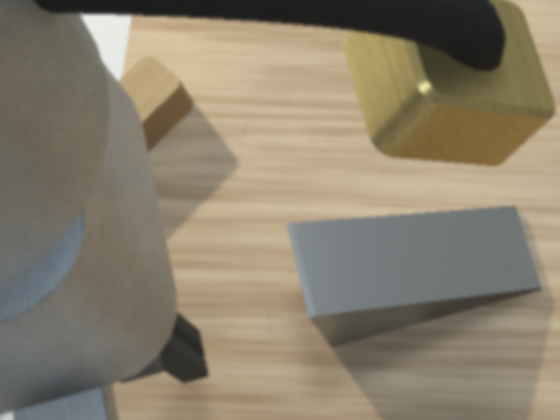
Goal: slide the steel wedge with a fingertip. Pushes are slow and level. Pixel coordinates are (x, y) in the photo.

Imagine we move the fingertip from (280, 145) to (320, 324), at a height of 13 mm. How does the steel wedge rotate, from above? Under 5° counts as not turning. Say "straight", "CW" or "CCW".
CCW

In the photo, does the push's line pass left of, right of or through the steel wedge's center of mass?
Left of it

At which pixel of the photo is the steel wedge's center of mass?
(391, 273)

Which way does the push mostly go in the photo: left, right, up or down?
down
